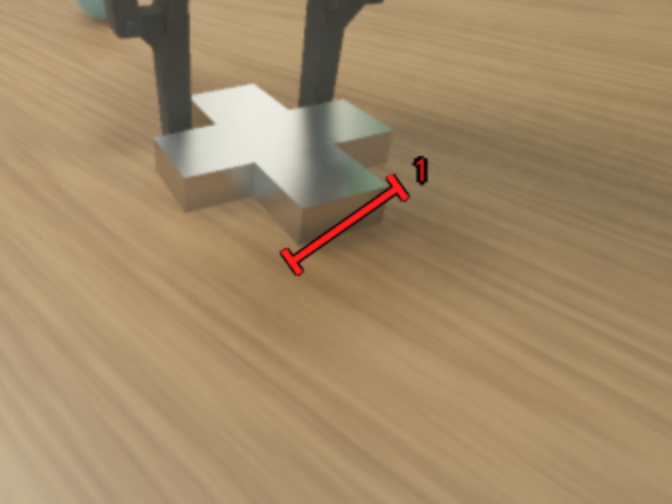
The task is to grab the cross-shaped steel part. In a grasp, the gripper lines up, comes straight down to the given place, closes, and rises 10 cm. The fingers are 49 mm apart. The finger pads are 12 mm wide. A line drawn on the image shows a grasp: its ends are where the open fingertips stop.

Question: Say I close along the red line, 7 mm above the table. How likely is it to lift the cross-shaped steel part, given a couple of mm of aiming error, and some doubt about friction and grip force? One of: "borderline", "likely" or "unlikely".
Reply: unlikely
